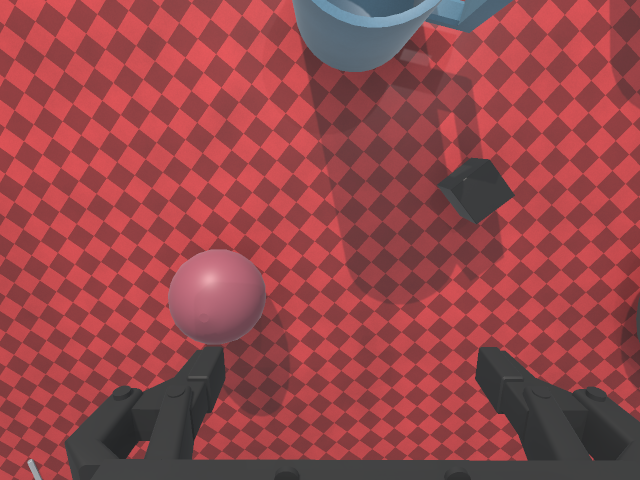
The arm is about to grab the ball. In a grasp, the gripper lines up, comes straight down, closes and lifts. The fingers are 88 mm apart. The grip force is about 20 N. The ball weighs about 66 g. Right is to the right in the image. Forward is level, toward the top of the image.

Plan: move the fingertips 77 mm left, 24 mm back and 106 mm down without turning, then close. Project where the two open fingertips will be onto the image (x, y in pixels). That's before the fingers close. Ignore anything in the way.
[153, 299] and [287, 299]

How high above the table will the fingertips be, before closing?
25 mm

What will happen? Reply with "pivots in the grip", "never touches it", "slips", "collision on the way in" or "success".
success
